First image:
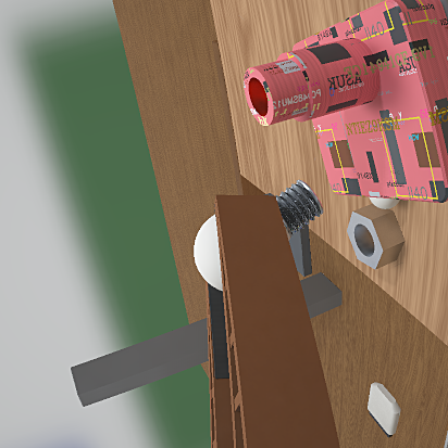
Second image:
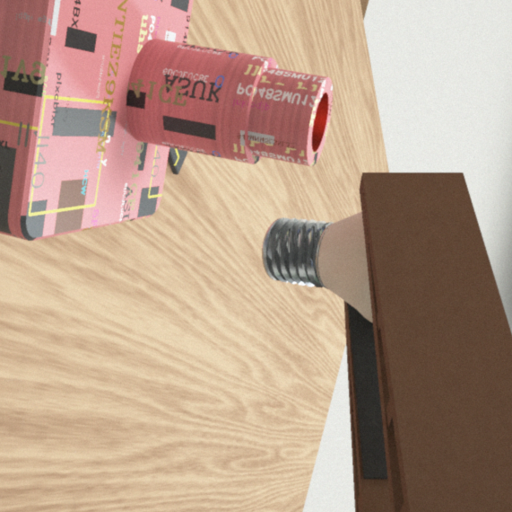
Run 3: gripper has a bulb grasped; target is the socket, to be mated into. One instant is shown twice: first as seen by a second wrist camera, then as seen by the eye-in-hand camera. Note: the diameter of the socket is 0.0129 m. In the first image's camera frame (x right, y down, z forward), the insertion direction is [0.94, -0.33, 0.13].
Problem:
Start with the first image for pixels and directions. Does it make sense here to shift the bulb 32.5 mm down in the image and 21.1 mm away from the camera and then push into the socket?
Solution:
No. That move goes the wrong way. Tilt the bulb's tail end 17° up in the image and 10° toward the camera, pivoting on its leading end. Shift the bulb 32.5 mm up in the image and 21.1 mm away from the camera. Then push it straight in.

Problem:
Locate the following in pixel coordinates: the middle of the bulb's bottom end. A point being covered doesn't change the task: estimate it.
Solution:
(311, 196)

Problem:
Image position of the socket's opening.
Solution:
(258, 96)

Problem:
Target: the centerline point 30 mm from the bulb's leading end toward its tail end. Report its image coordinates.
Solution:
(224, 259)

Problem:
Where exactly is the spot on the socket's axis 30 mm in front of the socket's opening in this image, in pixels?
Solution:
(169, 122)

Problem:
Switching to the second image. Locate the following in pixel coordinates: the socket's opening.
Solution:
(320, 122)

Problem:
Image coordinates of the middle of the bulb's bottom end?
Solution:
(278, 249)

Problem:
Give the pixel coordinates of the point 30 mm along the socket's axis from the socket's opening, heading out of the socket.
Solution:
(461, 148)

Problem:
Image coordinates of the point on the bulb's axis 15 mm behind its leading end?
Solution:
(350, 257)

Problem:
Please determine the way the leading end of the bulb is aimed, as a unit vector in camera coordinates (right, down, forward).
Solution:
[-0.81, -0.10, 0.58]

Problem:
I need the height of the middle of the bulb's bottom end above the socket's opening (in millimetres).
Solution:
3.4 mm

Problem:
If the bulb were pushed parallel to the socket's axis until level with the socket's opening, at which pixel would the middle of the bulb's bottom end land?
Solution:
(260, 245)

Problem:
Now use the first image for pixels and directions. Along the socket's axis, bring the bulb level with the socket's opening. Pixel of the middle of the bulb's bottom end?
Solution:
(321, 192)
